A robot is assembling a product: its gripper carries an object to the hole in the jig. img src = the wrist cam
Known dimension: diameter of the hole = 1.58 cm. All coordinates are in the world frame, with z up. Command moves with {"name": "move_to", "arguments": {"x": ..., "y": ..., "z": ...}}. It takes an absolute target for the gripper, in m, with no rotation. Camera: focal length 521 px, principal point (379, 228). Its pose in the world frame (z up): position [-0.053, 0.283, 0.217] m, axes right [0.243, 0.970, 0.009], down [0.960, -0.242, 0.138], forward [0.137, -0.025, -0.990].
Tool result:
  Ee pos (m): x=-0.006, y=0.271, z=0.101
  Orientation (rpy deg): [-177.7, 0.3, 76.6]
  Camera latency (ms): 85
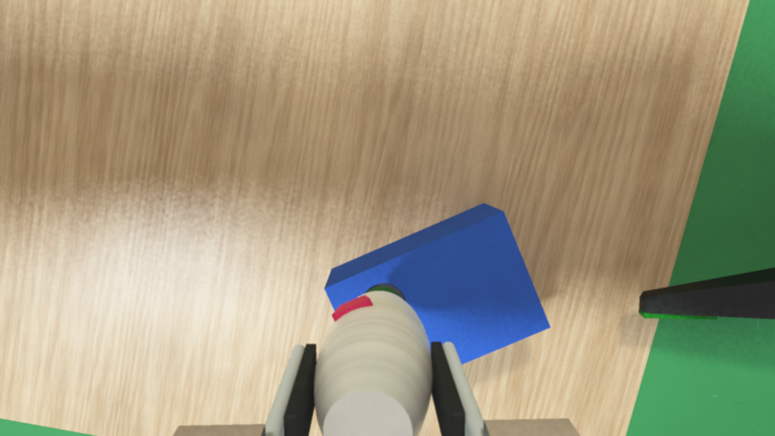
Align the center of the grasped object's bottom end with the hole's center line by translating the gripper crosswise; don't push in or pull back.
{"name": "move_to", "arguments": {"x": -0.001, "y": 0.271, "z": 0.101}}

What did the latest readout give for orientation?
[-177.7, 0.3, 76.6]
